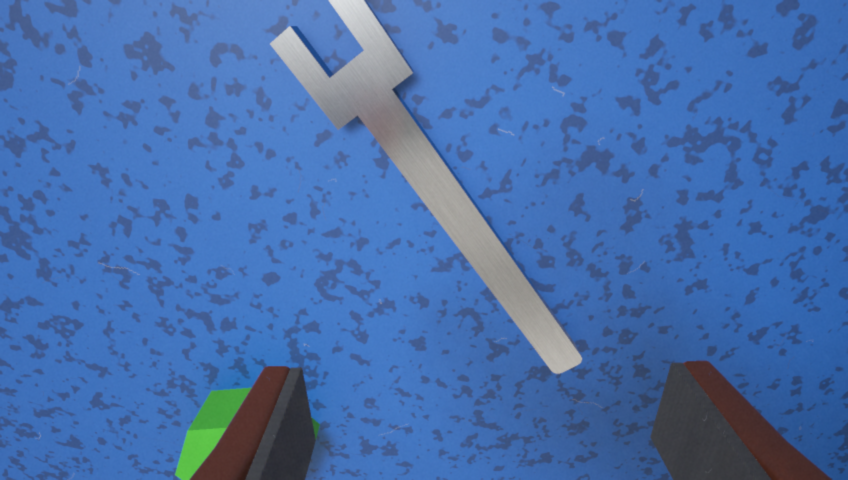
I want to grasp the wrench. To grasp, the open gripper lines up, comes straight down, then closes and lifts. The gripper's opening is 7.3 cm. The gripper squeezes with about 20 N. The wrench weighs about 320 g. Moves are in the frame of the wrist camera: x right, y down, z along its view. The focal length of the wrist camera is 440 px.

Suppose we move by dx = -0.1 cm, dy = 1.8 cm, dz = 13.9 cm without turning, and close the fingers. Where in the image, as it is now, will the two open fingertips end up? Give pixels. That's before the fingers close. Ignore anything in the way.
[376, 340] and [515, 338]

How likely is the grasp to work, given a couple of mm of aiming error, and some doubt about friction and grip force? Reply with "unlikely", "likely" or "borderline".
unlikely

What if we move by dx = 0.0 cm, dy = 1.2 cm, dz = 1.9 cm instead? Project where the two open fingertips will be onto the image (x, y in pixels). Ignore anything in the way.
[329, 425] and [618, 422]

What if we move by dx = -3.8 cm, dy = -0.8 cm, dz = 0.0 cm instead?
[128, 367] and [474, 362]

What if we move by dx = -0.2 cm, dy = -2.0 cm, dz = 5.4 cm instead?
[346, 283] and [566, 279]
